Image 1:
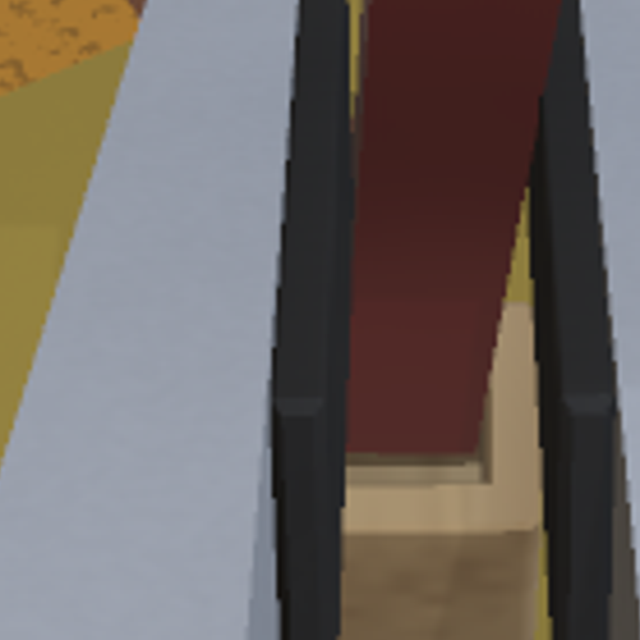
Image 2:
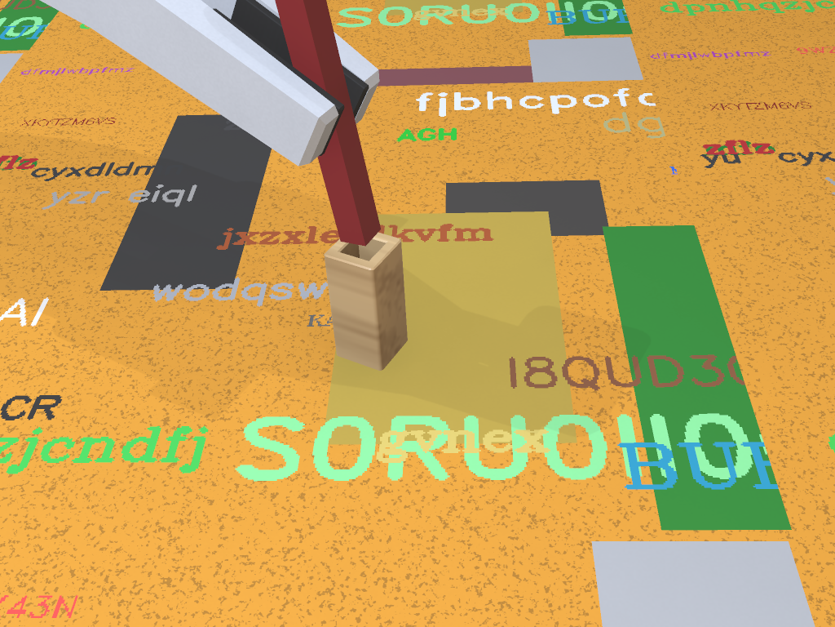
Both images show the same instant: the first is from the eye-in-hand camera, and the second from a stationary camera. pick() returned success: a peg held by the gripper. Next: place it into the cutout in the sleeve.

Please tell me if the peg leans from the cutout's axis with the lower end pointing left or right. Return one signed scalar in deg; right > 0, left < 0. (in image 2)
7
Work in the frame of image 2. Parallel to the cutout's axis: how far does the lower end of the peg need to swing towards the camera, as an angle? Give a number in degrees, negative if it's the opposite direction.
-1
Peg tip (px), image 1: x=408, y=390
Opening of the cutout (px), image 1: x=409, y=411
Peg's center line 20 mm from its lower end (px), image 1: x=423, y=263
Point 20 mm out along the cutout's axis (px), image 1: x=405, y=248
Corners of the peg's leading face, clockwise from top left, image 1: x=342, y=327, x=474, y=329, x=475, y=454, x=341, y=453
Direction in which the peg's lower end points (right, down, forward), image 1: [-0.07, 0.42, 0.91]
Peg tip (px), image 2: x=360, y=235
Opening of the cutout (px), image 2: x=362, y=246
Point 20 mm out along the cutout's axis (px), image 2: x=356, y=181
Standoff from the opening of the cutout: 3.4 mm
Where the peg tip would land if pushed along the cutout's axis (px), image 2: x=361, y=245
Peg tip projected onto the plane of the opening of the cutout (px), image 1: x=409, y=416
